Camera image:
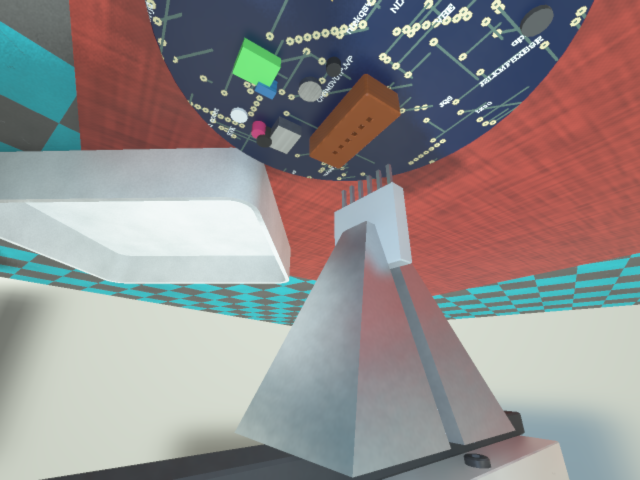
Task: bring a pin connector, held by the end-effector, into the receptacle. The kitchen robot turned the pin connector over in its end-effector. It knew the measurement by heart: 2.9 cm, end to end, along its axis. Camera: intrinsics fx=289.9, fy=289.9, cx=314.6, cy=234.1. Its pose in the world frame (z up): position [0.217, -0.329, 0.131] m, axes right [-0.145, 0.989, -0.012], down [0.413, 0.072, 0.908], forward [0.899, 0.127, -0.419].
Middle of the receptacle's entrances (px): [350, 137]
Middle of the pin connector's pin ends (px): [364, 179]
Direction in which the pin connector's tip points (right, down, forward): [0.01, -0.92, 0.40]
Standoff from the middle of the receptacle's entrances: 16.4 mm
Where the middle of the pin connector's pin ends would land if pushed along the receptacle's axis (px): [361, 137]

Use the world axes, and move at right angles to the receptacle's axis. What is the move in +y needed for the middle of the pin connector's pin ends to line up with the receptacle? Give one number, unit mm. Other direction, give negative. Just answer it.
-3.3

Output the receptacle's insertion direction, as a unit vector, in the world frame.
[0.00, 0.00, -1.00]

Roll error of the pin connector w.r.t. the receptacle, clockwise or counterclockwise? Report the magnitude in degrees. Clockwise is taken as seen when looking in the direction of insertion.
Clockwise, 7.0°

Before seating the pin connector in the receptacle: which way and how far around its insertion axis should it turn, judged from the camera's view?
counterclockwise 7.0°

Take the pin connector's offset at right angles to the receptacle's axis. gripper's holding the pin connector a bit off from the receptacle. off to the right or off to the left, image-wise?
to the right

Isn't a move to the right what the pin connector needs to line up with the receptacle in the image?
No

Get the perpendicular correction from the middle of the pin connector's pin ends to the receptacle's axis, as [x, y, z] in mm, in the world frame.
[0.9, -3.3, 0.0]

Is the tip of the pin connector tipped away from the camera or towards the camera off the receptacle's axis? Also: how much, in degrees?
Towards, 1.5°

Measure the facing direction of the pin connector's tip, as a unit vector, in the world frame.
[-0.03, 0.00, -1.00]
